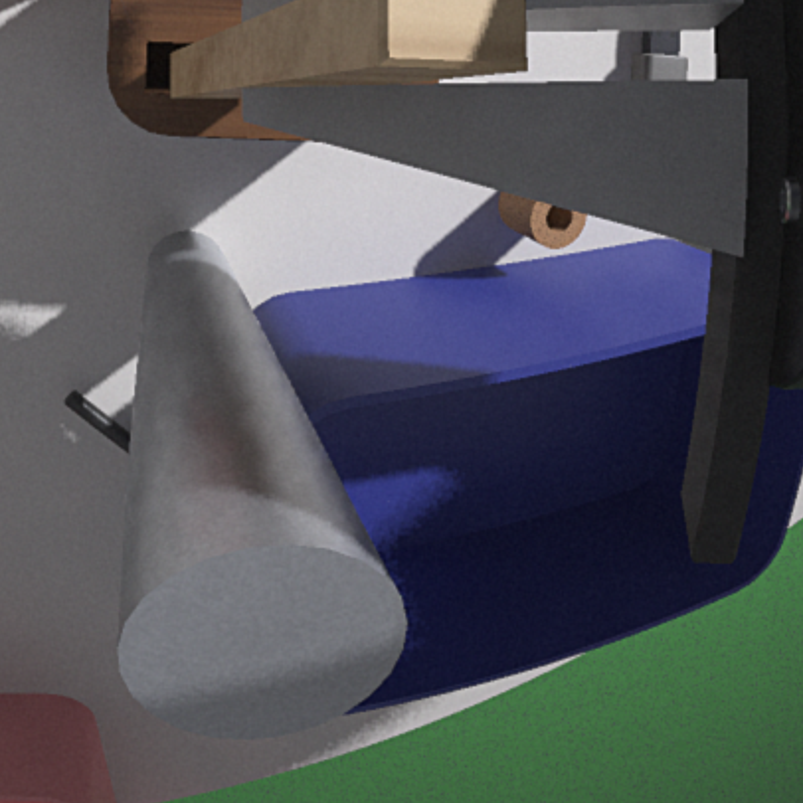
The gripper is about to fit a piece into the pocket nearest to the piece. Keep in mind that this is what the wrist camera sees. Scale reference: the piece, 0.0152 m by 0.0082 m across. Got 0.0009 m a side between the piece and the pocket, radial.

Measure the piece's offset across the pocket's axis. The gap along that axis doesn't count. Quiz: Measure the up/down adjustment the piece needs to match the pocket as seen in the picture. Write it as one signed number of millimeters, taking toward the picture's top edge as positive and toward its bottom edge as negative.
+1 mm

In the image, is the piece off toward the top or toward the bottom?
Bottom

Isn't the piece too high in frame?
No

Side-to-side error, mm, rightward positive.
3 mm

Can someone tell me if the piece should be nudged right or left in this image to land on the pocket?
It should be nudged left.

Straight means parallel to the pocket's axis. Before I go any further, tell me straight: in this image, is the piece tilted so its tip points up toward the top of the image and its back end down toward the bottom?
No

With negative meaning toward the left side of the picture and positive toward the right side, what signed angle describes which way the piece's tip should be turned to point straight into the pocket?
+9.7°
